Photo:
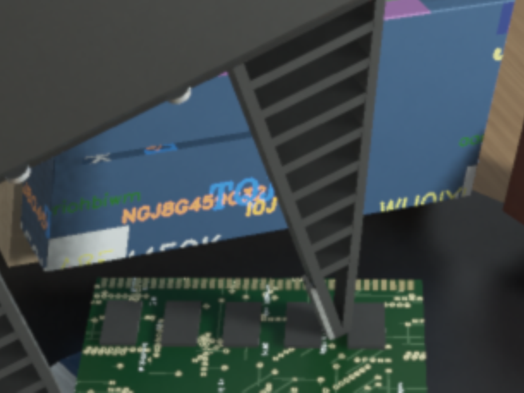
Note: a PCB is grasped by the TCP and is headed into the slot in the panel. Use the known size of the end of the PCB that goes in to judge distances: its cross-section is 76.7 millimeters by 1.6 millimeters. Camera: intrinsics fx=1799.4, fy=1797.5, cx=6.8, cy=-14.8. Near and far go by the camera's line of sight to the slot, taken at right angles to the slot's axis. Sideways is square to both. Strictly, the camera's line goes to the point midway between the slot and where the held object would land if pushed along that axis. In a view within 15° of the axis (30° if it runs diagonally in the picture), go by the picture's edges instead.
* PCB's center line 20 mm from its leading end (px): [252, 336]
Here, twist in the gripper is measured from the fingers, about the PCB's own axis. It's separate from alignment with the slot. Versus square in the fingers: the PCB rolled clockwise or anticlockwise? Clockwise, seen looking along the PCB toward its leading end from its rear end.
Clockwise
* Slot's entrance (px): [229, 137]
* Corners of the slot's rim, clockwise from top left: [87, 157], [365, 112], [364, 119], [86, 164]
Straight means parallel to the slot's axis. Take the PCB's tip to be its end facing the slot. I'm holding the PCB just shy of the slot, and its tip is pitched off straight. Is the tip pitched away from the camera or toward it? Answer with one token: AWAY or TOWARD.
AWAY
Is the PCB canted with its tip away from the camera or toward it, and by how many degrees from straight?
Tip away from the camera, 17°
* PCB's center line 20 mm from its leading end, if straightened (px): [294, 335]
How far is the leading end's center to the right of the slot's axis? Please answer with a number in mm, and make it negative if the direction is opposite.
-14.6
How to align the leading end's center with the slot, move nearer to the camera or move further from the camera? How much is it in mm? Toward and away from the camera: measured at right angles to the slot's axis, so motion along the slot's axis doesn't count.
17.0 mm nearer
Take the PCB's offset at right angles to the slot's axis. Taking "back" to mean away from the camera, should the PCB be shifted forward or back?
forward
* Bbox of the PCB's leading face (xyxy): [103, 277, 414, 284]
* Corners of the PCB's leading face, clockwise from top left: [103, 277], [414, 279], [414, 284], [104, 282]
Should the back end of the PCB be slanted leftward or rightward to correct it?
It should be slanted rightward.
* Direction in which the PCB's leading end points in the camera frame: [0.17, -0.49, 0.85]
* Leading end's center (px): [256, 280]
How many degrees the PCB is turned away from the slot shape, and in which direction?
10° counterclockwise
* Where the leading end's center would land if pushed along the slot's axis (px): [209, 211]
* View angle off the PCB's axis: 39°
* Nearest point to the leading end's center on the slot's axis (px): [278, 204]
